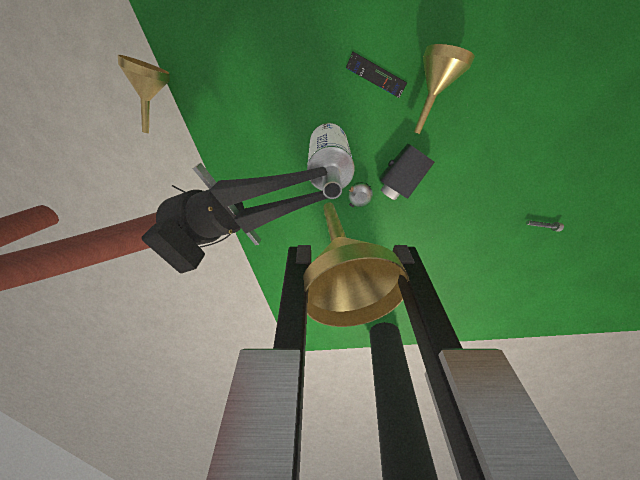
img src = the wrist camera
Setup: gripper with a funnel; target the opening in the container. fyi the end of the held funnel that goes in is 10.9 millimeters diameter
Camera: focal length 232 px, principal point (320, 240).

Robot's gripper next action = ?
Tilt the funnel's back end 8° left, pivoting on its tip. Shift the funnel 4.1 mm right and 3.4 mm toward the camera. Then push it straight in.
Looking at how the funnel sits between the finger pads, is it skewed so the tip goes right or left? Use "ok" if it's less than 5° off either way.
left
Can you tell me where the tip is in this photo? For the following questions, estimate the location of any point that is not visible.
(328, 207)
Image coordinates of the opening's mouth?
(332, 190)
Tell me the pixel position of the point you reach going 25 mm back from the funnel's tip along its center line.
(334, 224)
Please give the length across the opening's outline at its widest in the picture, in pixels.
16 px
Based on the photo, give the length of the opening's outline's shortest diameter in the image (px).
14 px
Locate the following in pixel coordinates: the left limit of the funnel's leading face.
(323, 207)
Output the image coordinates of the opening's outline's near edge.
(331, 183)
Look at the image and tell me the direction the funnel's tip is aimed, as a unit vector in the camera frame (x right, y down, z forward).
[-0.13, -0.63, 0.77]
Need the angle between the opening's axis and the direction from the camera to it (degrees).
28°
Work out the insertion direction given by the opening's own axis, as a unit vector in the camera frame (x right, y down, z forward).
[0.00, -0.65, 0.76]
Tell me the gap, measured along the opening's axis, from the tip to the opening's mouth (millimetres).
21.1 mm
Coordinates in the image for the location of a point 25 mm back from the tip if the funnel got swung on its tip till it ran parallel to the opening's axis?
(329, 225)
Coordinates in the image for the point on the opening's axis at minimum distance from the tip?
(333, 203)
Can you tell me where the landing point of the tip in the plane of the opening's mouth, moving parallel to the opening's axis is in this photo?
(327, 194)
